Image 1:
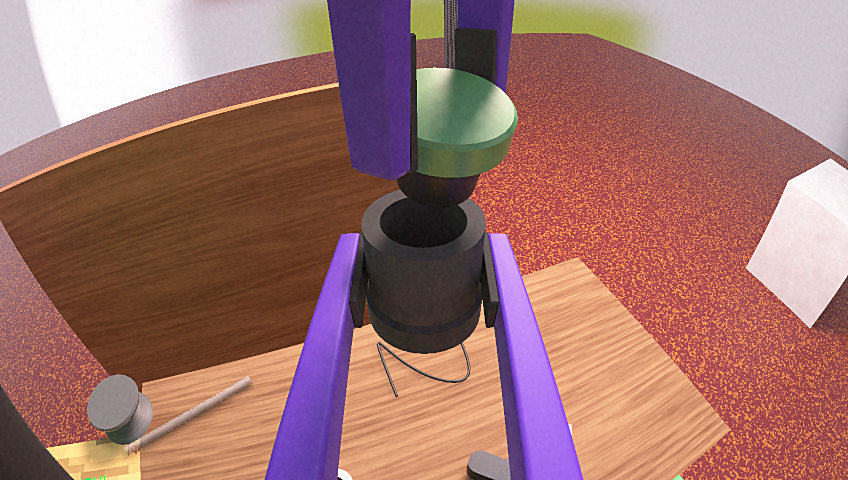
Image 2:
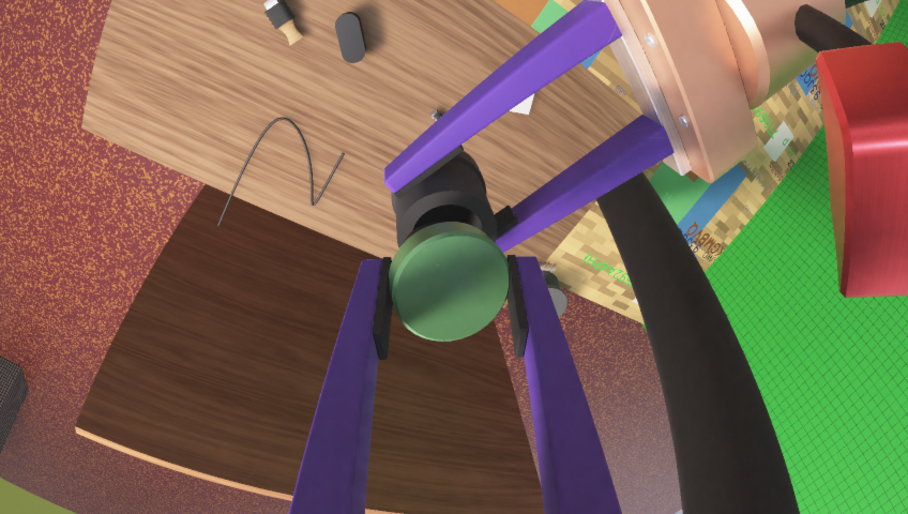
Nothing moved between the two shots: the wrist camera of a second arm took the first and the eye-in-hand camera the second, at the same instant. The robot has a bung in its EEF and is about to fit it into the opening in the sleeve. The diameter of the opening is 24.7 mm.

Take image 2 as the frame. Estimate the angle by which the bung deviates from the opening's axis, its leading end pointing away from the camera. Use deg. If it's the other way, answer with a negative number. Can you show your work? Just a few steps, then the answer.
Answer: Leading end at (432, 255)
20 mm back along its center line: (449, 282)
If it were straight, that would be at (439, 295)
The difference has a component of 10.1 px nearer to the camera
At about 2.64 px/mm, that's 10.1 / 2.64 = 3.8 mm
Its tail end leans asin(3.8 / 20) = 11° that way, so its leading end points further from the camera
So: 11

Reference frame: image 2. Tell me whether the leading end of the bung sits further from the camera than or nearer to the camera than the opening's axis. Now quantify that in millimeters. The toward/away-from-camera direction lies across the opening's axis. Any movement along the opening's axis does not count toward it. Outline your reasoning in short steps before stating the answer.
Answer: Image 2: leading end at (432, 255), opening at (447, 235)
Image 1: leading end at (436, 178), opening at (423, 219)
Let g be the gap along the axis, d the offset away from image 2's camera, and s the offset to the right in image 2
s ≈ -6.1 mm
In image 2 it looks 5.0 mm out along the axis: 0.56 g + 0.83 d + 0.03 s = 5.0
In image 1 it looks 11.4 mm out along the axis: 0.81 g + 0.28 d - 0.52 s = 11.4
Solving: g = 10.4 mm, d = -0.8 mm
So: 0.8 mm nearer

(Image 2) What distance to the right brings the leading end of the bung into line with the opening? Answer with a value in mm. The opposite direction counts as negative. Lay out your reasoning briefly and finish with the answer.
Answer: Leading end at (432, 255), opening at (447, 235)
Gap along the axis ≈ 10.5 mm
Pushed straight in, it lands at (430, 237)
Its miss has a component of 17.7 px to the left
Scale that way ≈ 2.91 px/mm
Offset = 17.7 / 2.91 = 6.1 mm
So: 6.1

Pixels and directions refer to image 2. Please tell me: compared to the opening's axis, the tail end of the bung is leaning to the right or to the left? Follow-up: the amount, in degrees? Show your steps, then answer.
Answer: Leading end at (432, 255)
20 mm back along its center line: (449, 282)
If it were straight, that would be at (439, 295)
The difference has a component of 12.1 px to the right
At about 3.5 px/mm, that's 12.1 / 3.5 = 3.5 mm
Its tail end leans asin(3.5 / 20) = 10° that way, so its leading end points to the left
So: 10° right

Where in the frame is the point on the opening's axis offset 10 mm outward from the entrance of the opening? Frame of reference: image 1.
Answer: (423, 189)

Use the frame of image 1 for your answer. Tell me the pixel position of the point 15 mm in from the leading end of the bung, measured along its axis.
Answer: (442, 135)

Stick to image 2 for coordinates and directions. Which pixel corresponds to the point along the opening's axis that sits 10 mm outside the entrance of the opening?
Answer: (451, 252)

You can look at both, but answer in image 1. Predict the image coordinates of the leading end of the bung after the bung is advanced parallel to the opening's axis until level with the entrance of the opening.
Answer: (435, 209)

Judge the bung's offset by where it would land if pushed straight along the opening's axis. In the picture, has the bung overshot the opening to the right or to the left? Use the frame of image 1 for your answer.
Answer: It has overshot to the right.
